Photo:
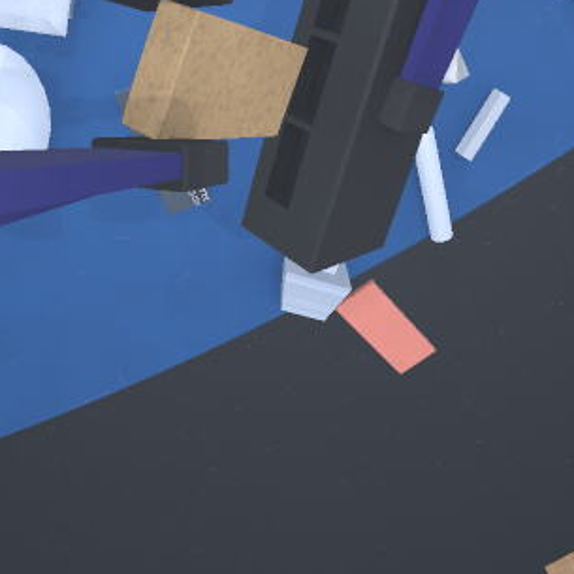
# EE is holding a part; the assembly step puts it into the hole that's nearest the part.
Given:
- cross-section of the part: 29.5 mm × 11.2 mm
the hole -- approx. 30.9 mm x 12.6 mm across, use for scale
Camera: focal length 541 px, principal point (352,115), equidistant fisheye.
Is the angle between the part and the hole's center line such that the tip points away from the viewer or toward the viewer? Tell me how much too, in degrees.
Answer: 18° away
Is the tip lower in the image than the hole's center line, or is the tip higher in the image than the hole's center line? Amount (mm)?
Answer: 3 mm lower
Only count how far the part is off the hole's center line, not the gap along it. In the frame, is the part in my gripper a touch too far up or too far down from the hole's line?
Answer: down
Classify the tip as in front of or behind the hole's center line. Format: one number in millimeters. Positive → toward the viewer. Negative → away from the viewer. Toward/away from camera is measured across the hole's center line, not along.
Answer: 4
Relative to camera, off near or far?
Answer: Near
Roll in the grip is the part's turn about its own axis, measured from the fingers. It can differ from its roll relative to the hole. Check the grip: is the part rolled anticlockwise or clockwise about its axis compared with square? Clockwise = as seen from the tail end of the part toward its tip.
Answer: Clockwise
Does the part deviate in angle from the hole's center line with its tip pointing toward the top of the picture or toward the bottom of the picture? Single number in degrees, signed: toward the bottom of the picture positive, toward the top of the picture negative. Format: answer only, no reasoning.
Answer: 2
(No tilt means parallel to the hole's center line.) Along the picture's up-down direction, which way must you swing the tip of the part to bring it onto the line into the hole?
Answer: Upward
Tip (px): (277,86)
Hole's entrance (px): (311,80)
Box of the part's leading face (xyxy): [248, 37, 308, 135]
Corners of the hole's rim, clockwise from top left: (310,34), (337,43), (312,126), (287,114)
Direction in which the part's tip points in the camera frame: [0.28, 0.01, 0.96]
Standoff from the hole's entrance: 22 mm
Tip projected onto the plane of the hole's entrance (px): (319,89)
